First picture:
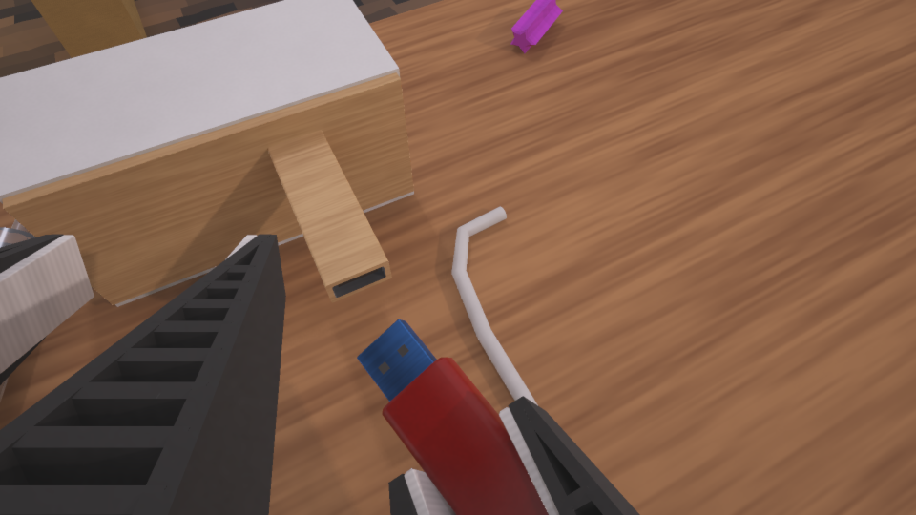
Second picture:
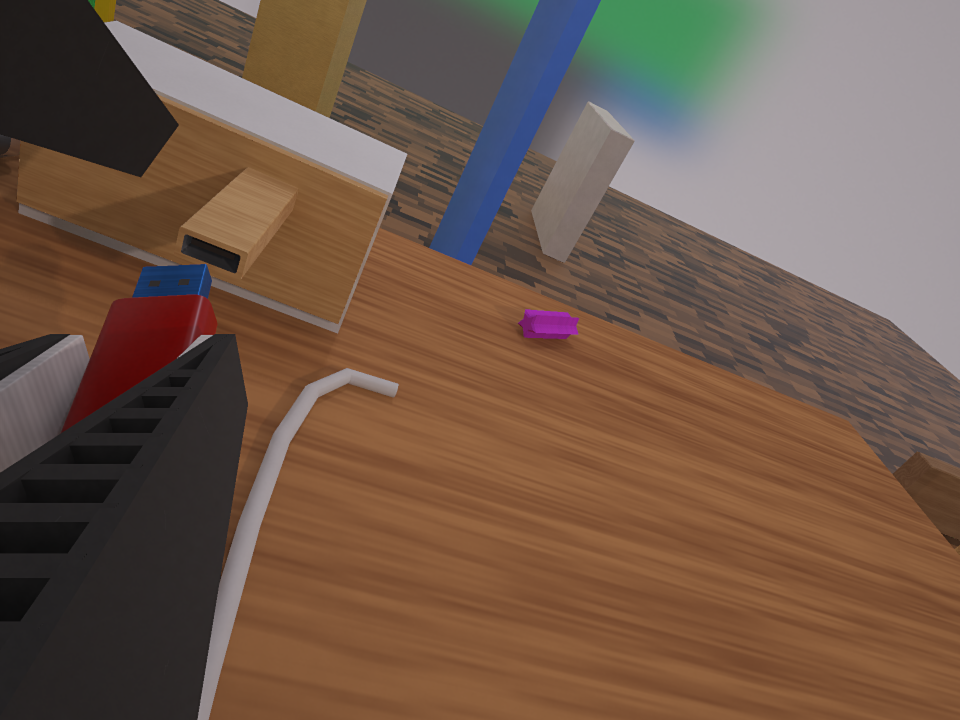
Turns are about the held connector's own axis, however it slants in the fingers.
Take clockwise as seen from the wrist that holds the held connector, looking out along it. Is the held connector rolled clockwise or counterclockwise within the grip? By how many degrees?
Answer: Clockwise, 3°

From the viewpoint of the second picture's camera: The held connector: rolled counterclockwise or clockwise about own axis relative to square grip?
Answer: Clockwise

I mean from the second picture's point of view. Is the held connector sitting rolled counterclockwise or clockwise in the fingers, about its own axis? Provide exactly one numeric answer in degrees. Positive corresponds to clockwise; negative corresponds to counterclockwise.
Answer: 3
